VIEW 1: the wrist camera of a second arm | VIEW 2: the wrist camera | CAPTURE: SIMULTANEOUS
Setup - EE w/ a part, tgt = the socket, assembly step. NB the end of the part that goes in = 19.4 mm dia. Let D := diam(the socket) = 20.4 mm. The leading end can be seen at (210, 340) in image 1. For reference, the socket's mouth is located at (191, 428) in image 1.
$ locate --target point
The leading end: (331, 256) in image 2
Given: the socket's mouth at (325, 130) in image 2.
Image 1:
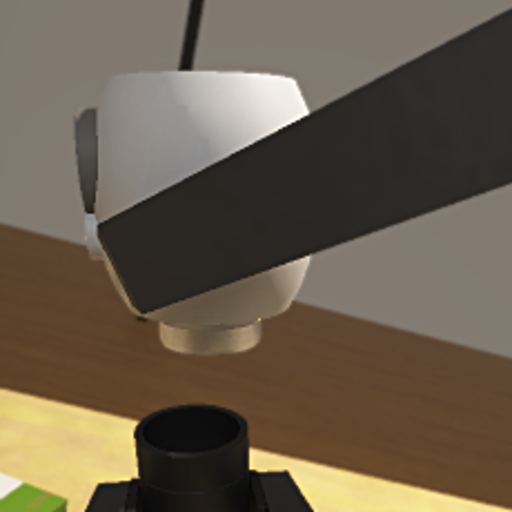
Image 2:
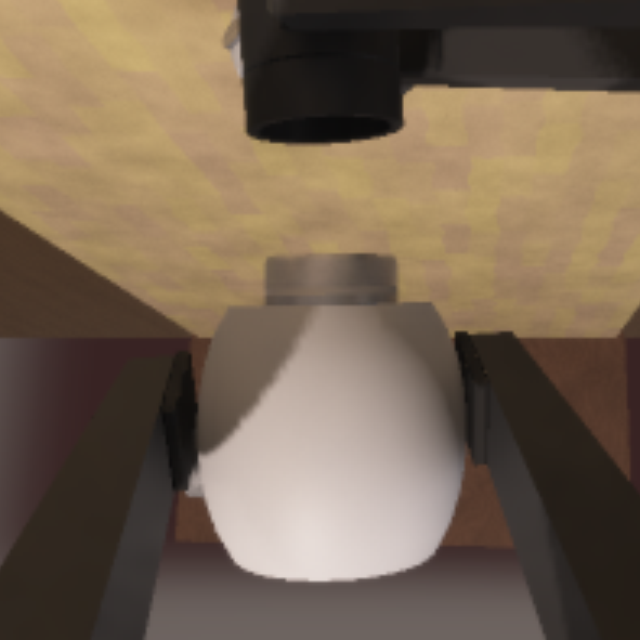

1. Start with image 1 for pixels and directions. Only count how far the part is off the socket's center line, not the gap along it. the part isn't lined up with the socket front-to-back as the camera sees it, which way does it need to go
back, away from the camera

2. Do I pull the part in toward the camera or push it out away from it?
Push it out away from the camera, 1.0 mm.

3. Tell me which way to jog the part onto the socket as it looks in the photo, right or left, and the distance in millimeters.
Left, 4.8 millimeters

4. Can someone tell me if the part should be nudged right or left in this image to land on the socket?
It should be nudged left.

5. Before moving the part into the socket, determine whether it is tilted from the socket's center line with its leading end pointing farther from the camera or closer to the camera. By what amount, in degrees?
3° closer

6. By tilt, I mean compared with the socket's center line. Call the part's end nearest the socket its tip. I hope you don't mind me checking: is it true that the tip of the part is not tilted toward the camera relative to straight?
No
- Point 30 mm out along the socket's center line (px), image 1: (182, 284)
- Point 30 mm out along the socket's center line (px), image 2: (338, 326)
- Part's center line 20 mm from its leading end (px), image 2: (333, 393)
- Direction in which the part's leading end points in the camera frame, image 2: [-0.01, -1.00, 0.00]
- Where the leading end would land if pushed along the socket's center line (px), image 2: (322, 123)
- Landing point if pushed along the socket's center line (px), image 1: (214, 429)

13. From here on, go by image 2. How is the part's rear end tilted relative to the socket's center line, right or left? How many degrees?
3° left

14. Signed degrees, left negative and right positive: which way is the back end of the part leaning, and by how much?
-3°
